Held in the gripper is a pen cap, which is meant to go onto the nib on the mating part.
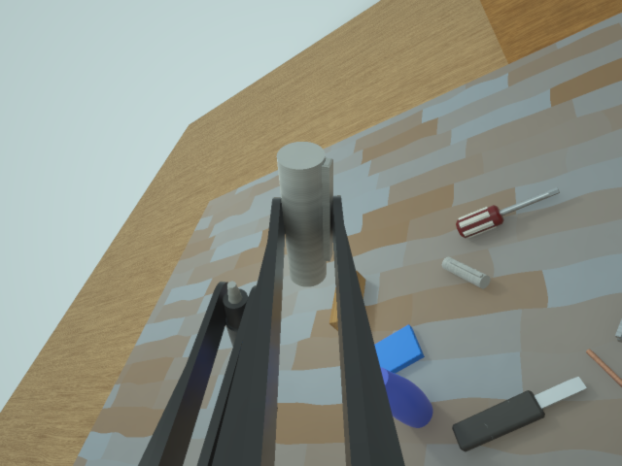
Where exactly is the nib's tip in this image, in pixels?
x=231, y=284
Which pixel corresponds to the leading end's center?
x=307, y=272
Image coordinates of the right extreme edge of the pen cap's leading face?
x=326, y=269
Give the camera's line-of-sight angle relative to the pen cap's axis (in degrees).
40.4
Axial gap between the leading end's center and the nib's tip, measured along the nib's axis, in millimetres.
7.1 mm
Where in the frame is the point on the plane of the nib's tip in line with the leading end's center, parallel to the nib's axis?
x=308, y=283
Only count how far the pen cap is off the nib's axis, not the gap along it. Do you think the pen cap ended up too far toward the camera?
Yes
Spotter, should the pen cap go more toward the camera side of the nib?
No
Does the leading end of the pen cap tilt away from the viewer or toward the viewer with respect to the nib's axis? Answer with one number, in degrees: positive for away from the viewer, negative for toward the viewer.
-0.3
